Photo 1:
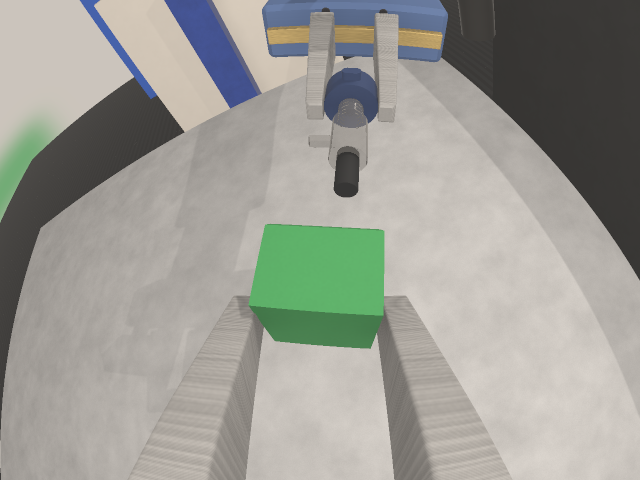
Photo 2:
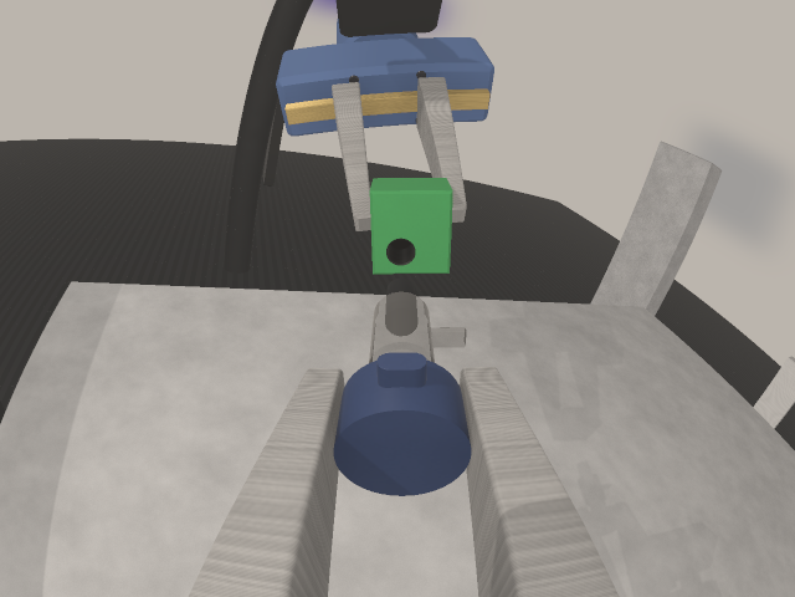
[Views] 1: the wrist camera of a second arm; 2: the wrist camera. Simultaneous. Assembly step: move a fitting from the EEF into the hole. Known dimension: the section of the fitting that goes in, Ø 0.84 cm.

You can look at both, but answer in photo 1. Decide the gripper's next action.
It's lined up and straight, so push it straight in.
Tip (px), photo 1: (345, 190)
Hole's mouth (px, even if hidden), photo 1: (340, 267)
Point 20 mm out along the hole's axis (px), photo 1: (344, 211)
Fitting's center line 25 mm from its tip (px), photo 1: (349, 140)
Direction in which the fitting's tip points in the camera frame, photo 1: [-0.10, 0.85, -0.51]
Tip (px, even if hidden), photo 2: (401, 290)
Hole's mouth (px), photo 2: (400, 252)
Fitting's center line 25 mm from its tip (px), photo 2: (401, 339)
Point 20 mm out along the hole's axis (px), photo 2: (401, 277)
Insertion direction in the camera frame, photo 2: [0.00, -0.48, 0.88]
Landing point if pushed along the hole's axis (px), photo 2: (400, 252)
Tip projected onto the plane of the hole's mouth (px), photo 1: (340, 267)
